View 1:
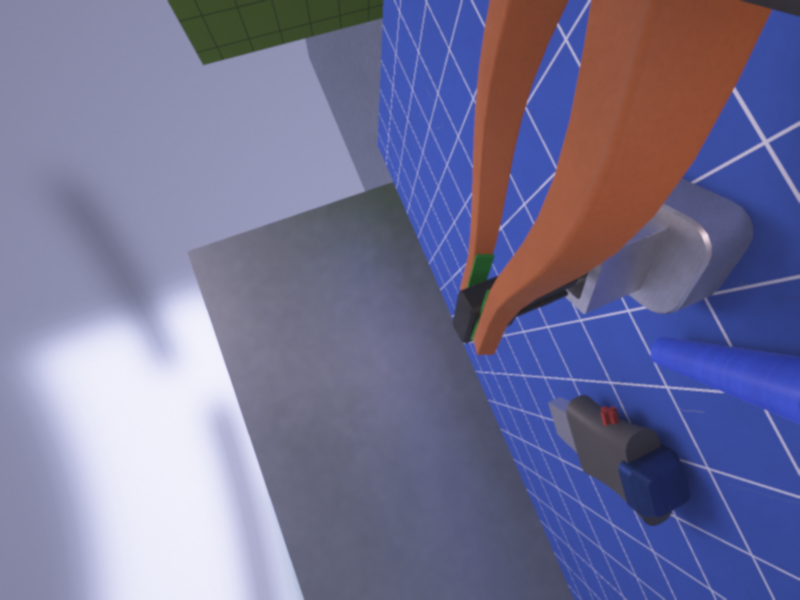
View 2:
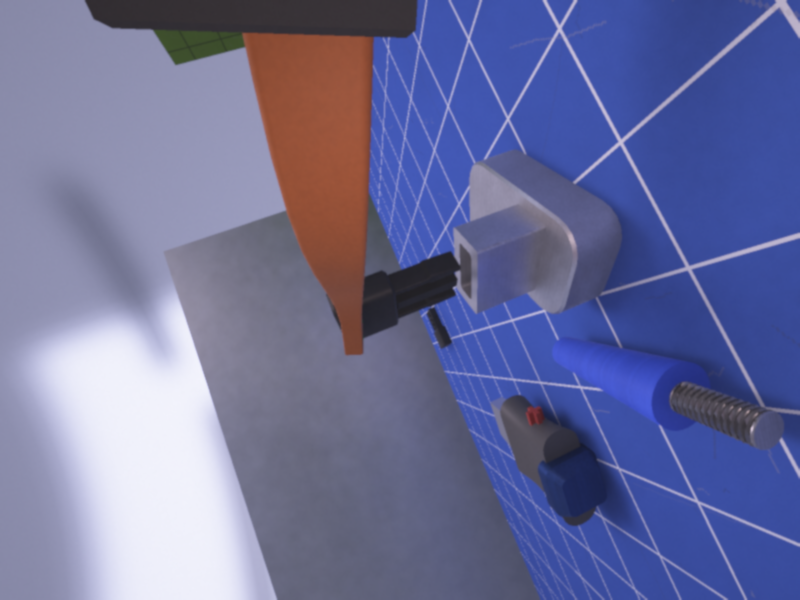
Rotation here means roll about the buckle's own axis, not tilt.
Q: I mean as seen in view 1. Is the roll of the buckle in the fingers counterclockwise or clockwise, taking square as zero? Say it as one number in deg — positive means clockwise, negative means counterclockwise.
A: 13
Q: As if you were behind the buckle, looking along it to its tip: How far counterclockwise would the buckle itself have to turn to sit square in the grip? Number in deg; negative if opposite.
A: 13
